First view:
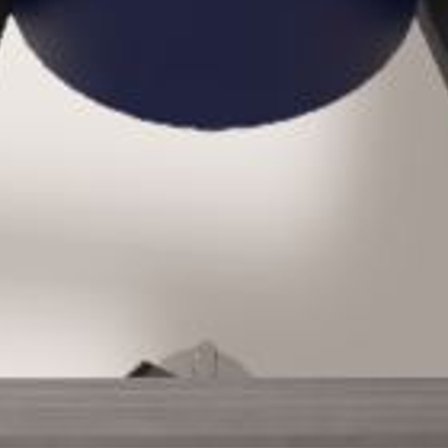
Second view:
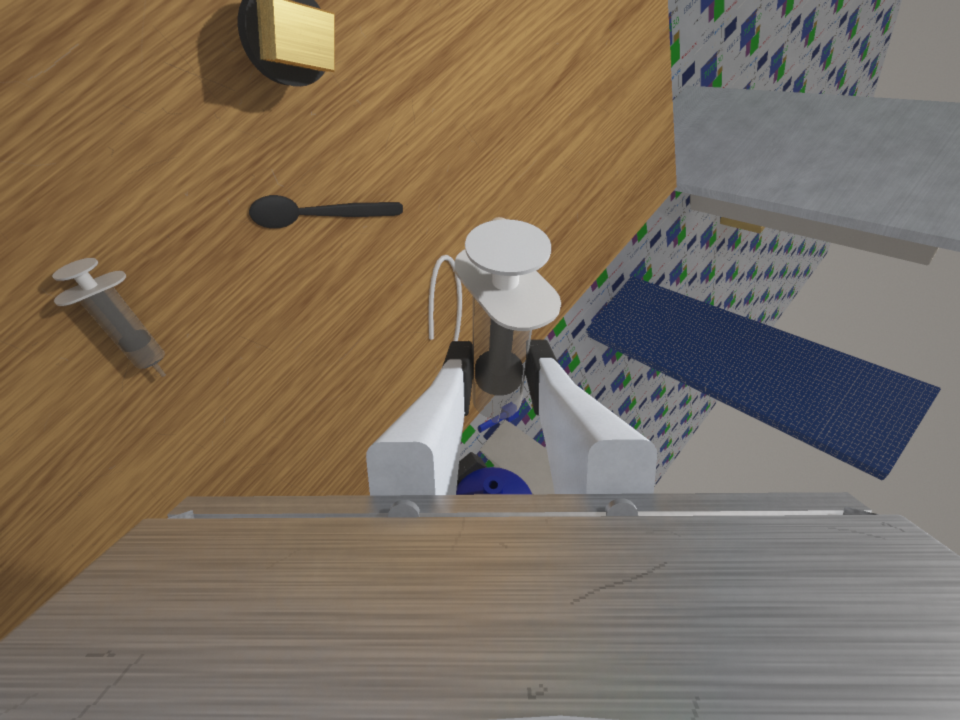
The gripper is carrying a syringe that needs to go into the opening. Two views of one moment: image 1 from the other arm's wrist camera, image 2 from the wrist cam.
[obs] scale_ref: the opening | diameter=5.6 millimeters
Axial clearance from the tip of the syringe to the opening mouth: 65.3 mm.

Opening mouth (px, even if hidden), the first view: (211, 100)
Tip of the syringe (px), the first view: (206, 350)
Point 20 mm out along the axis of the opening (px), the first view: (209, 187)
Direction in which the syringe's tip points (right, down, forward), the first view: [0.06, -0.73, -0.69]
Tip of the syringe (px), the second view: (495, 419)
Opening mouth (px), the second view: (493, 484)
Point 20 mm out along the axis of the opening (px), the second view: (493, 467)
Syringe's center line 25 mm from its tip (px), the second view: (497, 388)
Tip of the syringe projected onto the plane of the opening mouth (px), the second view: (493, 484)
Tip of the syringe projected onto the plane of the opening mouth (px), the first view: (210, 98)

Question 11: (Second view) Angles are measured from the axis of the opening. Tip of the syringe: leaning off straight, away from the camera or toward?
Away

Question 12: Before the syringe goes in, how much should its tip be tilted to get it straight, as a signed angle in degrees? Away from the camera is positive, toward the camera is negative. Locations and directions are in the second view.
-3°

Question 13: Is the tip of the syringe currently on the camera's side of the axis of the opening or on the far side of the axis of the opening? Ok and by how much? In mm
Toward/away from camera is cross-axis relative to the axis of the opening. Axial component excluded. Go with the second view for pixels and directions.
0.0 mm

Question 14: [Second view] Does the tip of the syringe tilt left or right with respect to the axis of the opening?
Left
